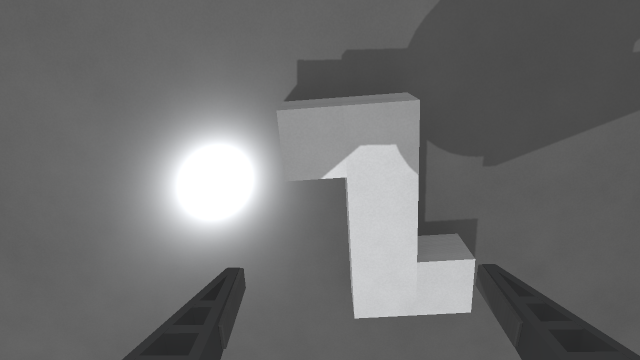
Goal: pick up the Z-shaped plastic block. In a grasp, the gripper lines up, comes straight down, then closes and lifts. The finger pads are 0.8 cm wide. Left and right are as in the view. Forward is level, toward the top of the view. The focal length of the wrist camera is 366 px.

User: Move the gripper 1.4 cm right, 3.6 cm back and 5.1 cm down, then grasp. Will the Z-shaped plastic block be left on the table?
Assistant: Yes

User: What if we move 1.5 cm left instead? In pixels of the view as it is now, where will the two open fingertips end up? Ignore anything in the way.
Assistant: (199, 277) and (429, 274)
